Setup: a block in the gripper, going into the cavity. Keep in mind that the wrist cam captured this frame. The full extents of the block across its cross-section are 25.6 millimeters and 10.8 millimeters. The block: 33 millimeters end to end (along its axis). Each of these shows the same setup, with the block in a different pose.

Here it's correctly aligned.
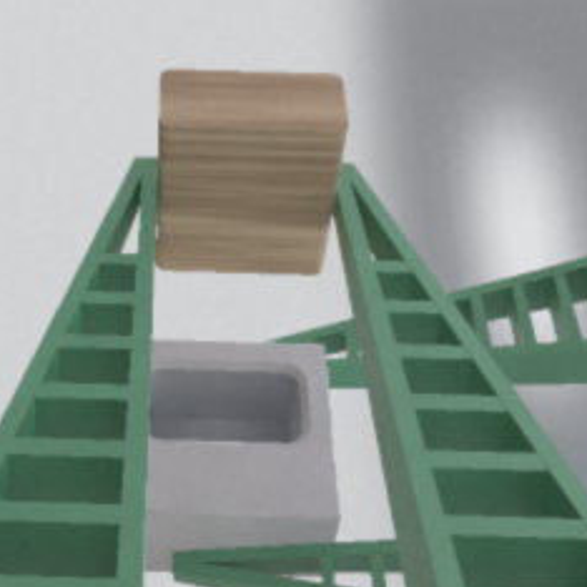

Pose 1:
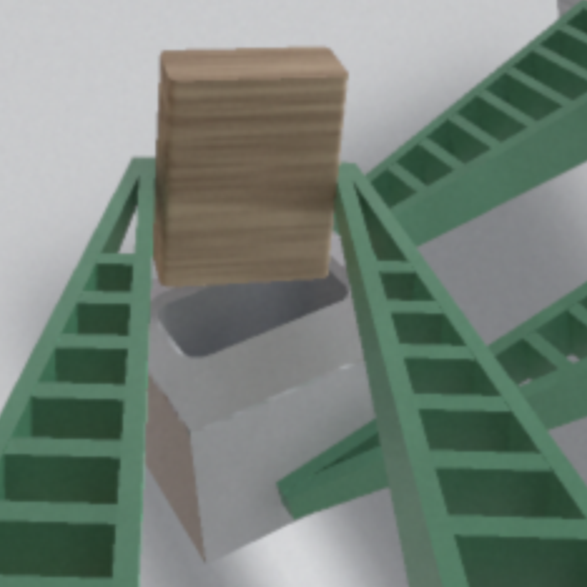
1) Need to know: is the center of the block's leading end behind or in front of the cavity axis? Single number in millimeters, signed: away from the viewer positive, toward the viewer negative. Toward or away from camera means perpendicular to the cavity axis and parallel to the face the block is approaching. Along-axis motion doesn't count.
-1.4
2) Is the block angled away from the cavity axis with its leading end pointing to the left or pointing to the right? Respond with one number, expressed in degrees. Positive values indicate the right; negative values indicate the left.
-8
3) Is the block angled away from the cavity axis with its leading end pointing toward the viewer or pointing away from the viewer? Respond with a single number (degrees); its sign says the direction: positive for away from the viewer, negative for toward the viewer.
-4

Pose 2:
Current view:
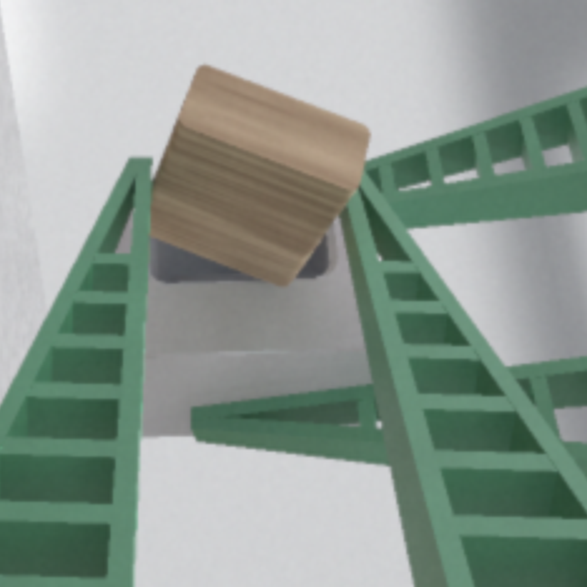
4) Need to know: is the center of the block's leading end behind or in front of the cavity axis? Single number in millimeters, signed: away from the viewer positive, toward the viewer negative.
-1.7
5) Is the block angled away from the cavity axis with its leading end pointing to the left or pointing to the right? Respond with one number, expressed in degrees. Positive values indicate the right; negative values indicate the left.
-16
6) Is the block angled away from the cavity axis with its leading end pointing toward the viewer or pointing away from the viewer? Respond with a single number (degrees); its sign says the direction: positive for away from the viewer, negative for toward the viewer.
+12

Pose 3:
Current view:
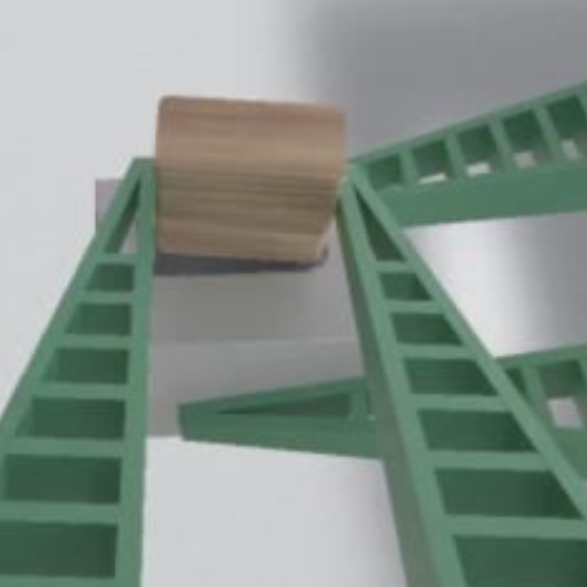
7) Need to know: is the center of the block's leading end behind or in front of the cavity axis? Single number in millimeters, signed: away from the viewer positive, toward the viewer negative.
+0.3
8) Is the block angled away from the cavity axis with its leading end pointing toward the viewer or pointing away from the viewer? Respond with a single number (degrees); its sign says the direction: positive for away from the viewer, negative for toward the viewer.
+19

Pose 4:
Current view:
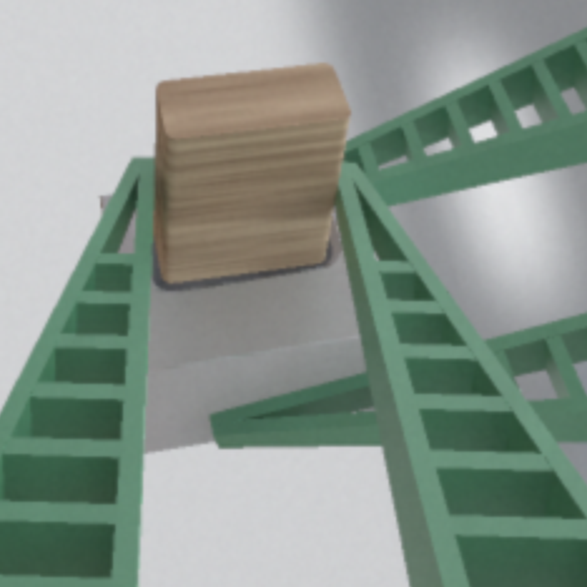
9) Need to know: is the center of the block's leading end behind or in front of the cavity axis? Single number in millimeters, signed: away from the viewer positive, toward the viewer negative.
-2.3
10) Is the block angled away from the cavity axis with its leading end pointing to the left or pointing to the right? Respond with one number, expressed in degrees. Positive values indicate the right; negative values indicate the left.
-5
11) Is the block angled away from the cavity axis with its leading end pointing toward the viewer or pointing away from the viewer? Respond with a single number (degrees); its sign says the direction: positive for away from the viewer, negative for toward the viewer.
-1

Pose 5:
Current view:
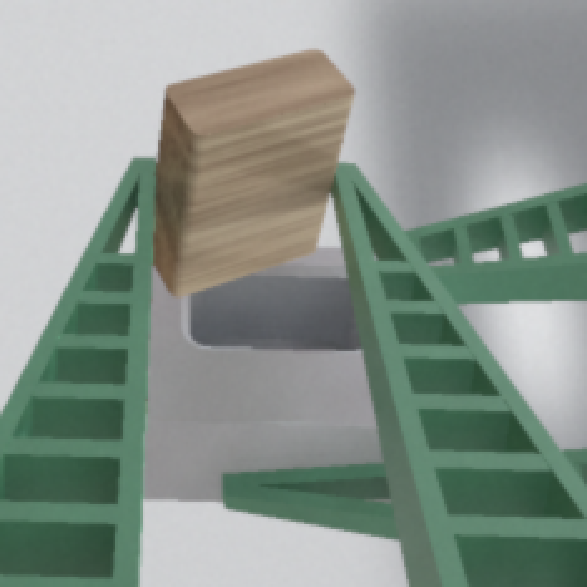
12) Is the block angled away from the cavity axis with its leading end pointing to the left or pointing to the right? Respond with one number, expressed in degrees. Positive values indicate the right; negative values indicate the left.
-4
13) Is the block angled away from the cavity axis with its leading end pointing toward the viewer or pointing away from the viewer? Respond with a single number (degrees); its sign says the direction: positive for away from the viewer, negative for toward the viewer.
-4
